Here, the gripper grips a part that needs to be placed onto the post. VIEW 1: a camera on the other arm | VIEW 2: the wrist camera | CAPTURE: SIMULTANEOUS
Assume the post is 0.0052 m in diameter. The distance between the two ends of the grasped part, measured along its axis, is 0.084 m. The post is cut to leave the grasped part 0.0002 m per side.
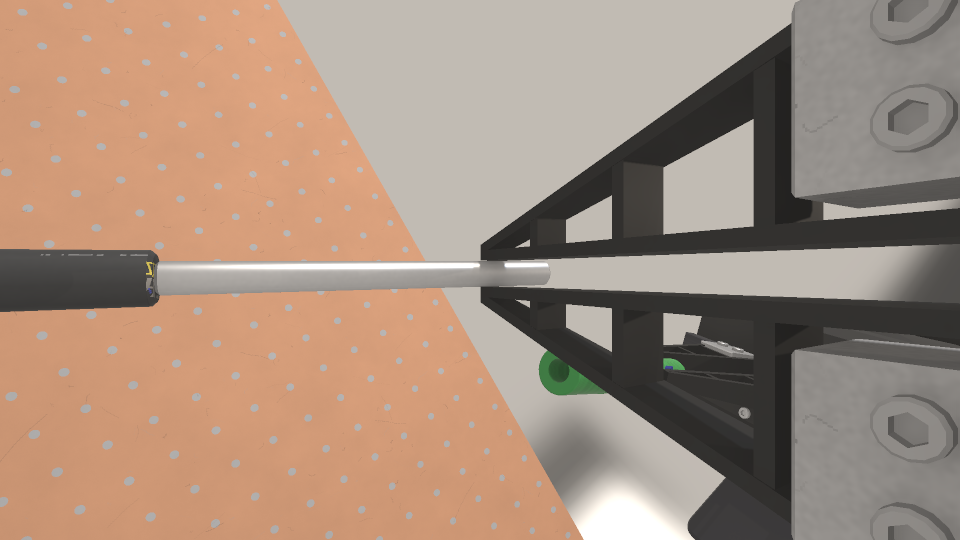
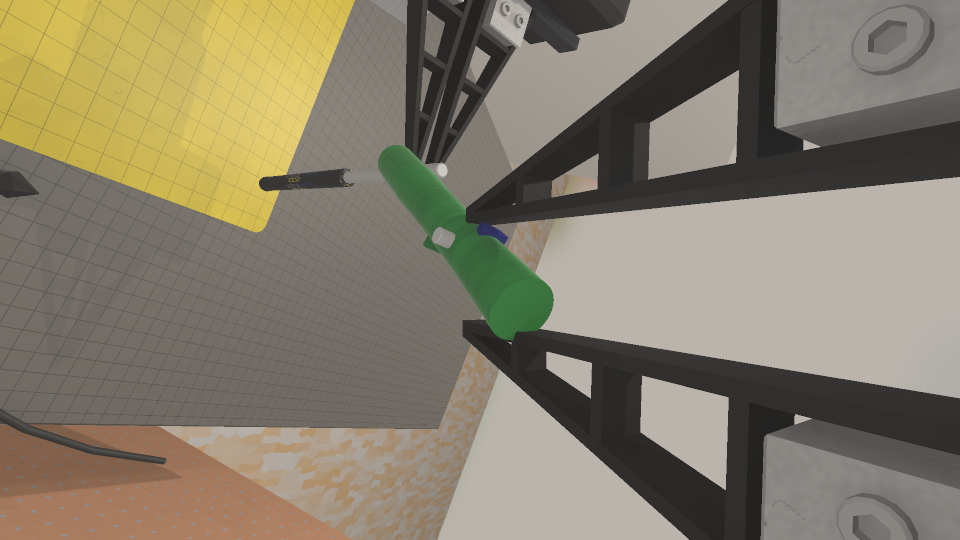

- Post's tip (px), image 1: (544, 272)
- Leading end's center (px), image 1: (558, 370)
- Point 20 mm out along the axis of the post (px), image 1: (616, 271)
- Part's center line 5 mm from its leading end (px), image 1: (568, 370)
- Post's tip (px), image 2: (442, 170)
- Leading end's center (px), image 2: (396, 163)
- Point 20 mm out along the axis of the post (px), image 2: (481, 167)
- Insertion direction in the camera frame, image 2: [-0.69, -0.11, 0.71]
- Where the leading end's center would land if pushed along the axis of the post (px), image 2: (382, 164)
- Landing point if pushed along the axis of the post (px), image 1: (529, 374)
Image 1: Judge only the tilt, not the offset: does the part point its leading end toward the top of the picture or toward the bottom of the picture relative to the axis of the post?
Up
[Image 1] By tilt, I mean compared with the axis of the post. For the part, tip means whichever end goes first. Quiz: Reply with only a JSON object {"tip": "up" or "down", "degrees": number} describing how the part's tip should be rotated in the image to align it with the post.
{"tip": "down", "degrees": 7}
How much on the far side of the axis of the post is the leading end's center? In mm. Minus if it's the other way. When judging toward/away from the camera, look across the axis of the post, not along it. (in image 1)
9.7
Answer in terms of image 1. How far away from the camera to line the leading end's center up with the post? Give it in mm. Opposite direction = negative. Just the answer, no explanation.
-9.7
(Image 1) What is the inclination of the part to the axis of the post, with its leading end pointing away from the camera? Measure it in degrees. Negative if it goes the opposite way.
-26
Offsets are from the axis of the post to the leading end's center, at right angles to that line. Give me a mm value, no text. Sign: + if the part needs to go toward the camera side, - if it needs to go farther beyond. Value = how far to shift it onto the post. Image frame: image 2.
-23.7
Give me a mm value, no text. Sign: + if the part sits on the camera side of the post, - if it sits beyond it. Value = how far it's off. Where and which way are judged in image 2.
23.7
